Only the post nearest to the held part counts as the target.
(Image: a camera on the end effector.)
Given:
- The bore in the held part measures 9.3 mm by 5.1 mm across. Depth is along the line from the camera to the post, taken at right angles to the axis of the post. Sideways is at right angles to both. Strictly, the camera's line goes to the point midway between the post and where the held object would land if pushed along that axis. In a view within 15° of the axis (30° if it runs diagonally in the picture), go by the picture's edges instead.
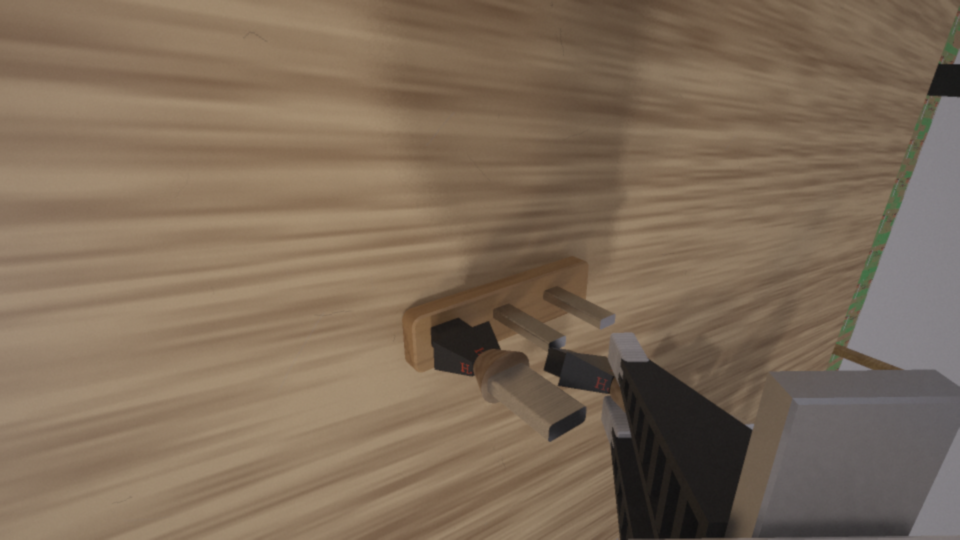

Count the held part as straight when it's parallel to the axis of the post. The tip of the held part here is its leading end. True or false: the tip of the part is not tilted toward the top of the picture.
True

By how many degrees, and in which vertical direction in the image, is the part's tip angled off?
9° down

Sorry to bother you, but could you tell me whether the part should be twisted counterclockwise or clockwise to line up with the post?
Counterclockwise

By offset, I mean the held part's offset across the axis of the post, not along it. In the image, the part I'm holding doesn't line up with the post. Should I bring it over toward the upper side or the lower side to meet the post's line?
upper

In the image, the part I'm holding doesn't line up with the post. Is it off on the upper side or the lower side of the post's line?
lower

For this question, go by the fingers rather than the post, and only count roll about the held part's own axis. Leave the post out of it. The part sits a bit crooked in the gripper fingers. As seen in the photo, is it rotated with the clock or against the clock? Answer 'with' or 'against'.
with

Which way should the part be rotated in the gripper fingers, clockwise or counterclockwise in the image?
Counterclockwise
